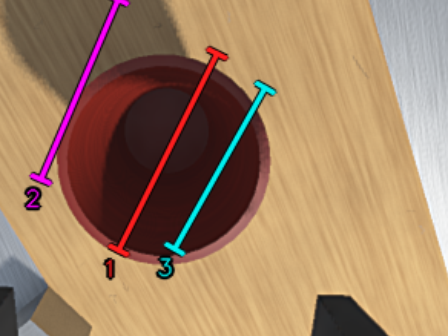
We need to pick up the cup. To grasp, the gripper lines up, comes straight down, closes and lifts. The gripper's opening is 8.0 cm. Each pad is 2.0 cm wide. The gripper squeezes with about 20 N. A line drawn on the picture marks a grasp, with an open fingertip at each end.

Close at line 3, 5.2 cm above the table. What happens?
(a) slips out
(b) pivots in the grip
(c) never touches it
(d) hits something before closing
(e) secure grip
e
